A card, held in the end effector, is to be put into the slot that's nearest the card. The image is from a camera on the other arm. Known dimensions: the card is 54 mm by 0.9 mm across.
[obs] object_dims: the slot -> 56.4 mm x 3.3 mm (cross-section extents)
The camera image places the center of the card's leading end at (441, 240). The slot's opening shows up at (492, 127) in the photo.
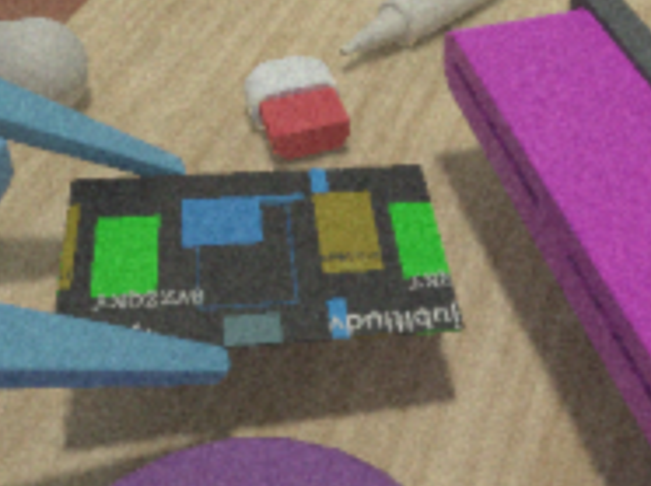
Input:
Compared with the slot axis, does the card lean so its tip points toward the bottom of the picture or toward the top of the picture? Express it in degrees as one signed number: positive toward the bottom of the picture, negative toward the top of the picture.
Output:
+9

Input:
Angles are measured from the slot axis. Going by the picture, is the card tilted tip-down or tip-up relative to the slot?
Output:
tip-down

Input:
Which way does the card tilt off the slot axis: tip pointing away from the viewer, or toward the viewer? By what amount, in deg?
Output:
3° toward

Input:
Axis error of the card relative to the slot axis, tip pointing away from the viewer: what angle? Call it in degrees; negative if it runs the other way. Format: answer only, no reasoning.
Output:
-3
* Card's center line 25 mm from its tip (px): (335, 246)
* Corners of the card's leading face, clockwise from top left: (422, 167), (463, 323), (463, 325), (422, 170)
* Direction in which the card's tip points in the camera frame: [0.98, -0.03, 0.18]
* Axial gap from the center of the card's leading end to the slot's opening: 18.1 mm
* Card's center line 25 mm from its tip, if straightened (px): (338, 263)
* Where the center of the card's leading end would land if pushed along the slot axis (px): (512, 224)
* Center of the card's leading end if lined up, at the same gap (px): (421, 141)
